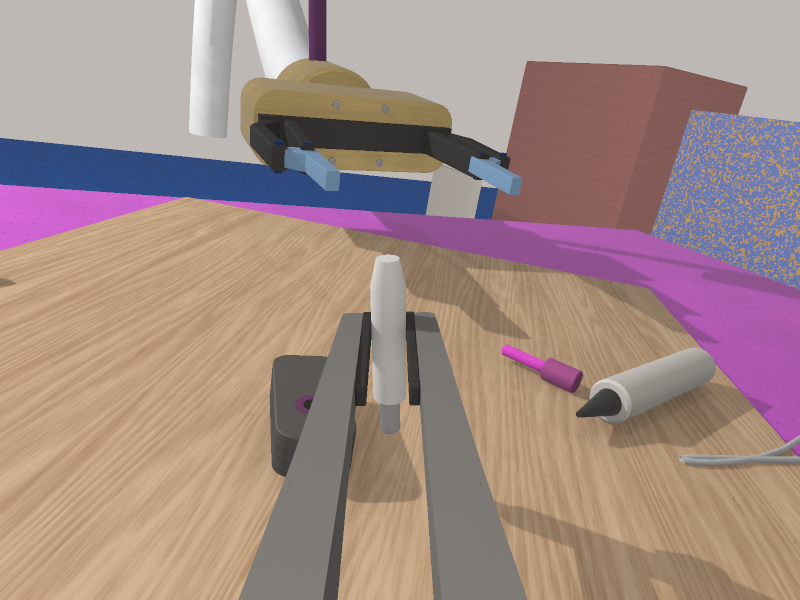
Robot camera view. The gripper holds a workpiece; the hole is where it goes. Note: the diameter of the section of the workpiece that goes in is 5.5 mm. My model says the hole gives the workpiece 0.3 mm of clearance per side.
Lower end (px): (390, 429)
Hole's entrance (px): (313, 405)
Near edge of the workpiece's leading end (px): (390, 434)
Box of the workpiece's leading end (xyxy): [383, 425, 397, 434]
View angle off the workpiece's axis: 54°
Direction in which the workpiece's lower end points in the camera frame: [0.01, 0.92, 0.39]
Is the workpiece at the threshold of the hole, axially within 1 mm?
Yes
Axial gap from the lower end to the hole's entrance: 0.5 mm
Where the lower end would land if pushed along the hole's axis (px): (390, 431)
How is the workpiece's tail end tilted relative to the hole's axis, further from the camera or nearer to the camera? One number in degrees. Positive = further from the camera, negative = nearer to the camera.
-3
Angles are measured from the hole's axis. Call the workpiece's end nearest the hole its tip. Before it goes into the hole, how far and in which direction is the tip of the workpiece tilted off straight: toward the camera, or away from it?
3° away from the camera
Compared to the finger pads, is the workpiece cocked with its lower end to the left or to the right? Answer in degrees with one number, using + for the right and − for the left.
0
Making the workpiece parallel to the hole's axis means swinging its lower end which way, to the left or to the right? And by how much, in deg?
Left, 10°
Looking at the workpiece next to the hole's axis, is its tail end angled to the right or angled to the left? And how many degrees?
Left, 10°
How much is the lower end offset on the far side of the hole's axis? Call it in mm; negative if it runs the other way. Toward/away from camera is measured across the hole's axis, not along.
-7.8
